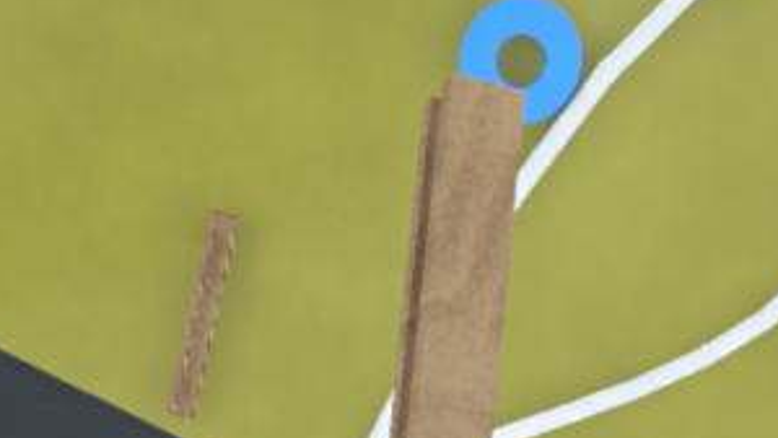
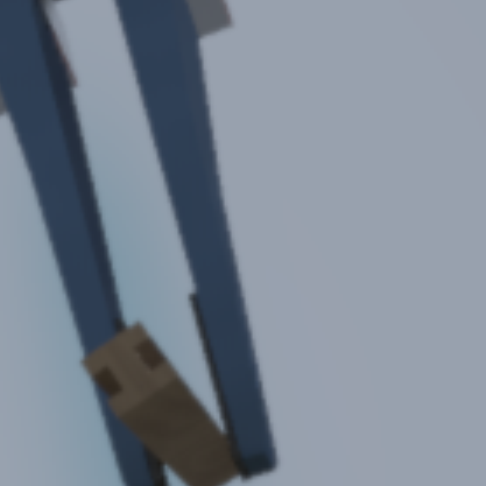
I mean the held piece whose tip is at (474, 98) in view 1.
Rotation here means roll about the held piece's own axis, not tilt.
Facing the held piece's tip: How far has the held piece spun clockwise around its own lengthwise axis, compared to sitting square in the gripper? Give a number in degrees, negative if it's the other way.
-17

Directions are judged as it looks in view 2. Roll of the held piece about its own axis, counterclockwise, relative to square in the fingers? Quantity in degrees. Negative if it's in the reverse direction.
+17

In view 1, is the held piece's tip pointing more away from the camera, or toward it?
Away
